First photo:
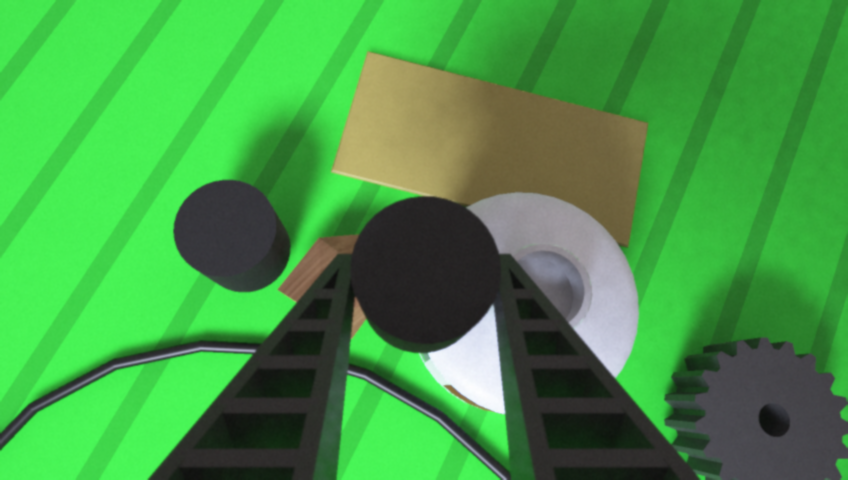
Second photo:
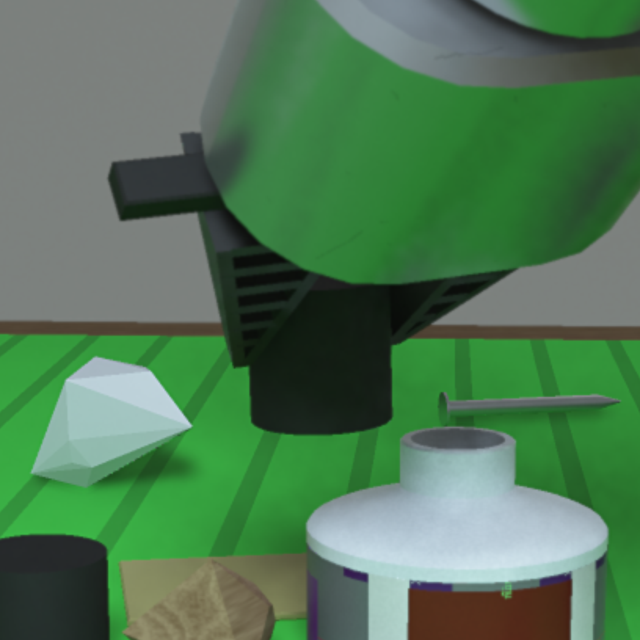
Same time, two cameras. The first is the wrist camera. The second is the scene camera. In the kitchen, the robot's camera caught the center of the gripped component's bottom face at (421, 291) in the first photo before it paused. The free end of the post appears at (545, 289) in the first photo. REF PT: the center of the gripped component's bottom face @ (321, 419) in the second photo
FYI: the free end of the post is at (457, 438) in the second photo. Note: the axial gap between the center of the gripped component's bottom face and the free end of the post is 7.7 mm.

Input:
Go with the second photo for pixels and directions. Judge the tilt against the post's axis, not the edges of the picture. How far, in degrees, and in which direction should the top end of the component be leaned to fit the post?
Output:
2° to the right

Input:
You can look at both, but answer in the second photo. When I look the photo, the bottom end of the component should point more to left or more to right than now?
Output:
left

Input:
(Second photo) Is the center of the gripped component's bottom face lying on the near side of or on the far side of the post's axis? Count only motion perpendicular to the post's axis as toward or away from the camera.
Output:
near side

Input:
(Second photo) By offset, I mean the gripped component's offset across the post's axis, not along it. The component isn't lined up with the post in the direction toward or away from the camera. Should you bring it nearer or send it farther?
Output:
Farther

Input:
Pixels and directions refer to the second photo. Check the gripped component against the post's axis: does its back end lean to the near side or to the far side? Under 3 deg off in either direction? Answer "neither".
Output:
neither
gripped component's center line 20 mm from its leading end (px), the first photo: (424, 277)
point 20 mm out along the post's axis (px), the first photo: (568, 275)
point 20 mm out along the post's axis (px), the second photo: (459, 350)
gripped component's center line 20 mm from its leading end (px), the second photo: (318, 327)
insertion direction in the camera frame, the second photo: [0.01, 0.97, 0.23]
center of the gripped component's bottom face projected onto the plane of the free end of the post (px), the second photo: (321, 454)
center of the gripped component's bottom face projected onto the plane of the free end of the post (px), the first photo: (419, 296)

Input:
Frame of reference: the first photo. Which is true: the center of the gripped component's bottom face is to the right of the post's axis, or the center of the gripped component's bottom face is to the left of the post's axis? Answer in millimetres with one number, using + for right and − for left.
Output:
-33.6

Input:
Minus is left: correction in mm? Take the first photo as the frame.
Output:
33.6 mm

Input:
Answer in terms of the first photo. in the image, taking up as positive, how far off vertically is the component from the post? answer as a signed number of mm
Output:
-2.4 mm

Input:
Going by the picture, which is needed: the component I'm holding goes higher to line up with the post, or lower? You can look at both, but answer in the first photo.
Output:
higher
